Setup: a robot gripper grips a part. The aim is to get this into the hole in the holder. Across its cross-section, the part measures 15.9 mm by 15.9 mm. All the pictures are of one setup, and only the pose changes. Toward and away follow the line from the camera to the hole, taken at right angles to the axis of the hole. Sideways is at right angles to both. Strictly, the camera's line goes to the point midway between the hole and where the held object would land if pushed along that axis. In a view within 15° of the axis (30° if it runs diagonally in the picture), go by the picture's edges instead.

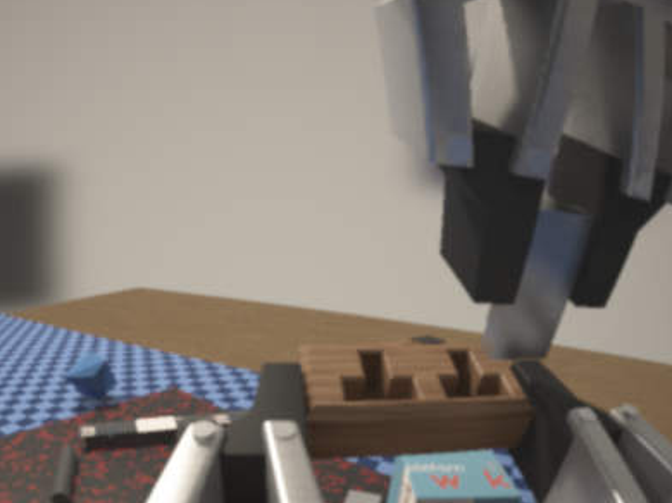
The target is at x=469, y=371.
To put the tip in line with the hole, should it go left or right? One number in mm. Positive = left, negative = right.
6.0

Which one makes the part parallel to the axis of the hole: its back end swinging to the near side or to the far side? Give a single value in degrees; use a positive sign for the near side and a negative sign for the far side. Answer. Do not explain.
0

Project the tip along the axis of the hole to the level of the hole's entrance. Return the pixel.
x=492, y=374

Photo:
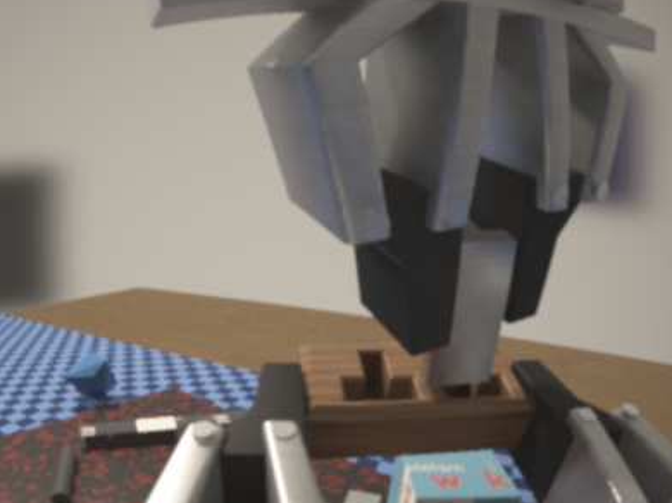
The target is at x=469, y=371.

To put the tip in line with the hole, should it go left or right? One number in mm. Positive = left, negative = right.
-5.8

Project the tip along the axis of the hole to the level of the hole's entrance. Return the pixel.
x=446, y=371

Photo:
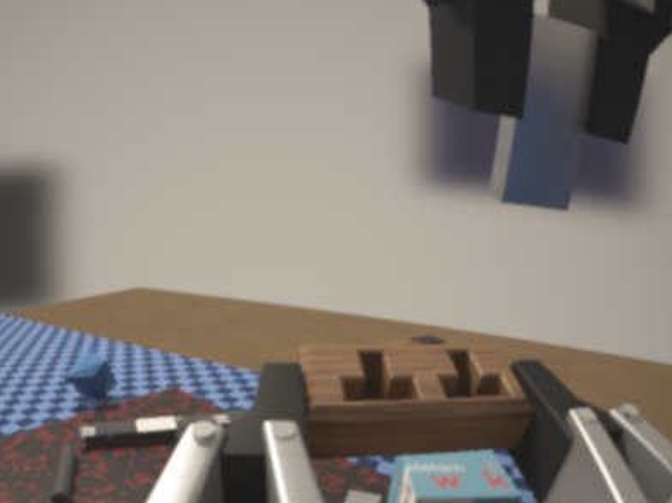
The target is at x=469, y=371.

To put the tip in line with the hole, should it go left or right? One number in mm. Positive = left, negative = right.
0.0

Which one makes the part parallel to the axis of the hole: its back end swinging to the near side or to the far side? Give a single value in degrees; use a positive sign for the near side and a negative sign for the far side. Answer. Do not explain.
0

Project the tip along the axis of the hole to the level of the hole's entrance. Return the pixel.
x=469, y=371

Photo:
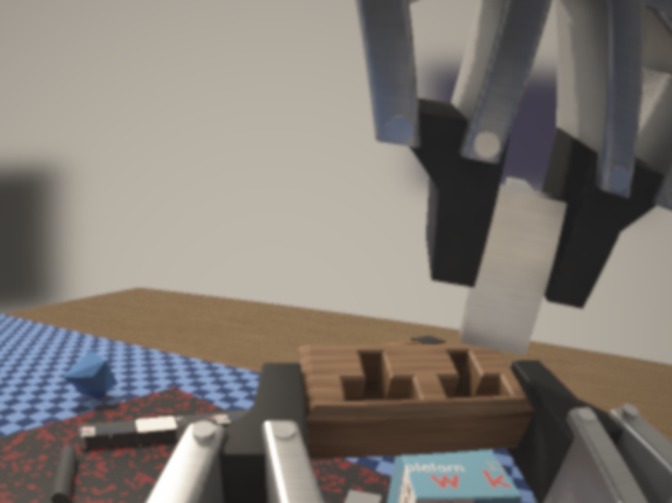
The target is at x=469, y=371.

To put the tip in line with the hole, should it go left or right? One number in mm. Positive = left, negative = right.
1.9

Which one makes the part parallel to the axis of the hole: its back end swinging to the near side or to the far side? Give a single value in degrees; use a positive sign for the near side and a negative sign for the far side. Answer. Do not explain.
2

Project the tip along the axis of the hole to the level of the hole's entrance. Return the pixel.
x=477, y=370

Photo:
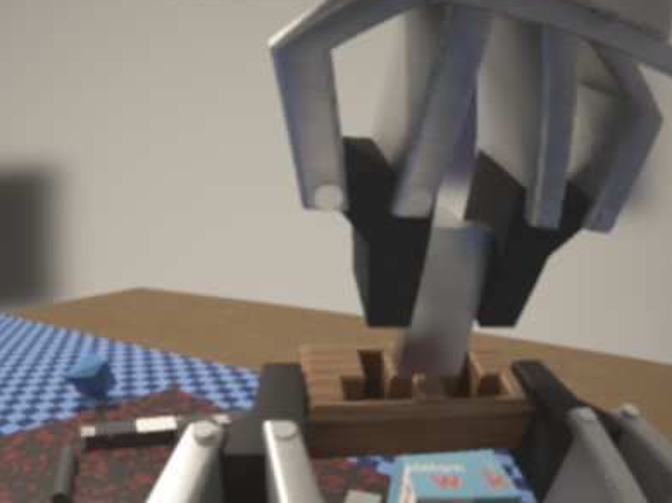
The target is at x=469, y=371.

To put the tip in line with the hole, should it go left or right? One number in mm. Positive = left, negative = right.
-13.2

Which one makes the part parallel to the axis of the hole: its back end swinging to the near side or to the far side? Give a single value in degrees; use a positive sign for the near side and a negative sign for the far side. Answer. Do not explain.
3

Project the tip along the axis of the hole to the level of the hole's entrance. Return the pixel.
x=418, y=364

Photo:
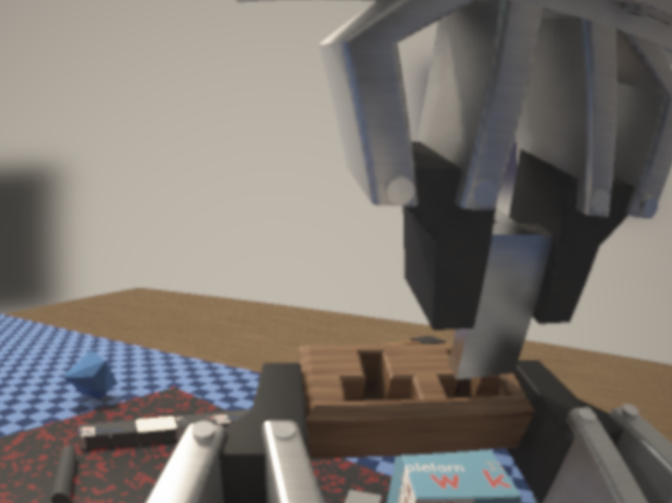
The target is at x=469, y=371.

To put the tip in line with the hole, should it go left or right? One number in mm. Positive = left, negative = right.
-0.2

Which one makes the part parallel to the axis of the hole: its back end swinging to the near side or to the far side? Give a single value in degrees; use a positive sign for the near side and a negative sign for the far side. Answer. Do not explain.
-2

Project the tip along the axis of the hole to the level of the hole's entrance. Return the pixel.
x=469, y=370

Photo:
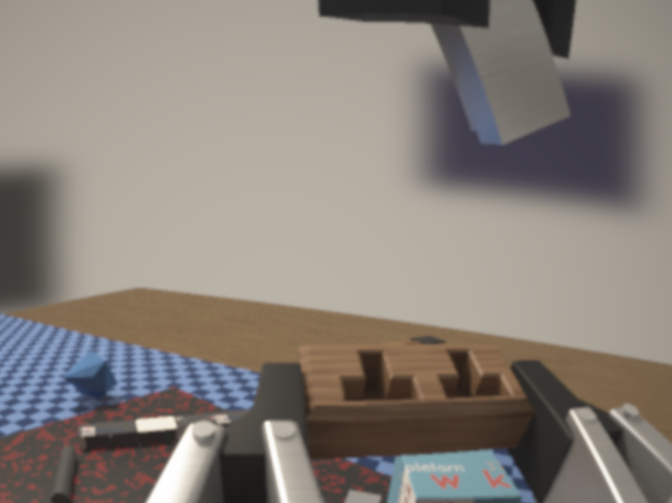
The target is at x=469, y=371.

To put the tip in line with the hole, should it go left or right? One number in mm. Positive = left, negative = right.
-4.0

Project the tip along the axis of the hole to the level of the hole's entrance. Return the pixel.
x=442, y=402

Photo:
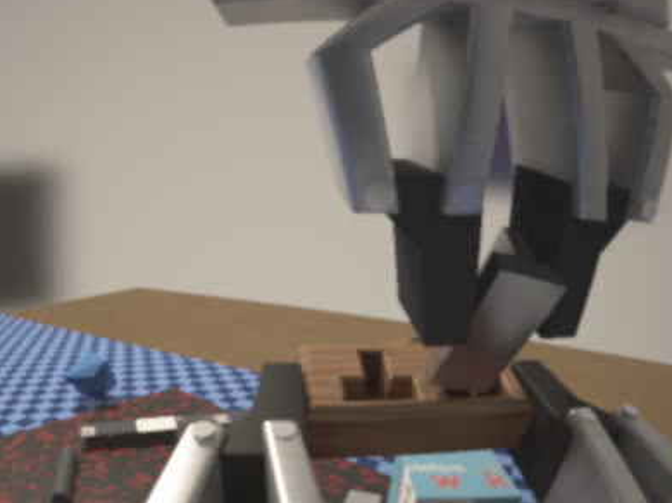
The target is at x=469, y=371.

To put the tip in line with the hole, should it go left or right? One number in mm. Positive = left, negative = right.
-5.1

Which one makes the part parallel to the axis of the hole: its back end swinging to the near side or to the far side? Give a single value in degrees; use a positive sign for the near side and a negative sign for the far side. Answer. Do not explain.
-8

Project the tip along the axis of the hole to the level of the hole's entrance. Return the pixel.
x=448, y=373
